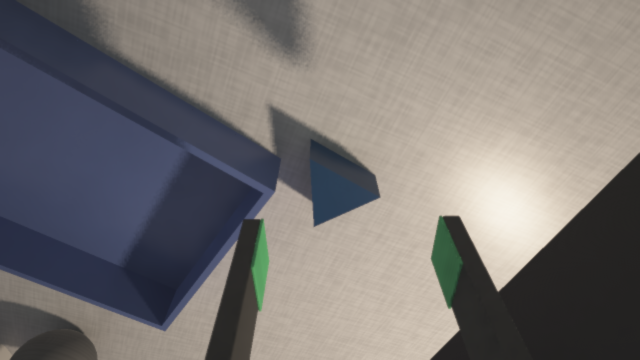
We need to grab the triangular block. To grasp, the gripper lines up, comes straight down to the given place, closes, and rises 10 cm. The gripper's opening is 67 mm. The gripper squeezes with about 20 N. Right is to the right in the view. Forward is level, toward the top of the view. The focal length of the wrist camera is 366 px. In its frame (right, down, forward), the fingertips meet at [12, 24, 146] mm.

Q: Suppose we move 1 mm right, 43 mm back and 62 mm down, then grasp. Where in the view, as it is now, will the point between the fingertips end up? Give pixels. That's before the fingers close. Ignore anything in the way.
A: [341, 223]

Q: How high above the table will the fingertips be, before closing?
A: 3 mm

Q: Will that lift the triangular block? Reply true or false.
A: false

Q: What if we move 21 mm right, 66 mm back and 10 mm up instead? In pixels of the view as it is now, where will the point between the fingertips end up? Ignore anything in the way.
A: [389, 357]

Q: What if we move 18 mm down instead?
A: [347, 211]
